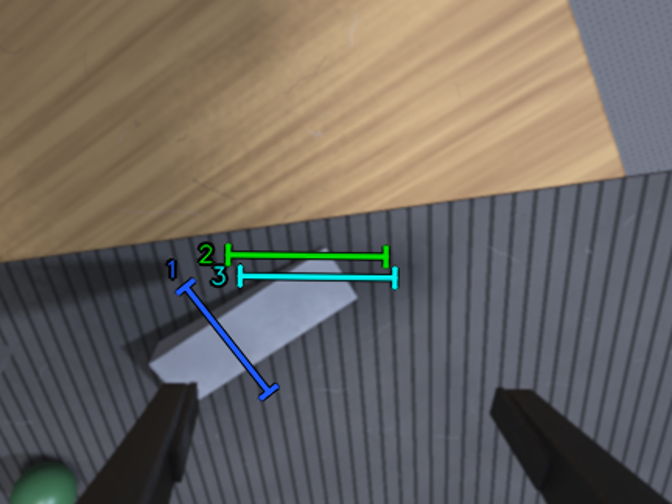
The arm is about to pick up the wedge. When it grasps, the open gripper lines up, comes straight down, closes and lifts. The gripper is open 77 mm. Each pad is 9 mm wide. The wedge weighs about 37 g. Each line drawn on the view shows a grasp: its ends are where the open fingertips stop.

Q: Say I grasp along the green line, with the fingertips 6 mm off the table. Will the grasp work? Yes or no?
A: No
